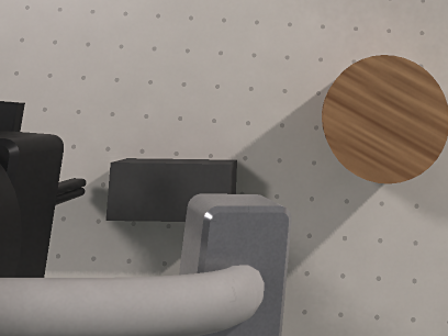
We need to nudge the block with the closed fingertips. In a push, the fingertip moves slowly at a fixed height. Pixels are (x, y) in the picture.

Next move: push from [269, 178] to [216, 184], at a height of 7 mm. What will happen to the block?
It slides along with almost no turn.
